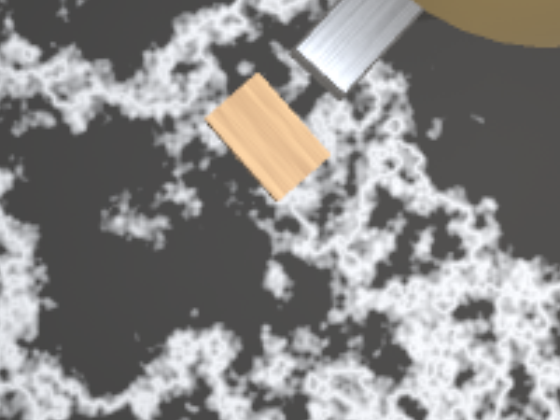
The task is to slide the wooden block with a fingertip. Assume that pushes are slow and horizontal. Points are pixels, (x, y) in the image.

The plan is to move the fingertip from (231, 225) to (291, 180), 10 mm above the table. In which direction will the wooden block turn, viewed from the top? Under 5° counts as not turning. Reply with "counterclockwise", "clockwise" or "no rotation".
counterclockwise
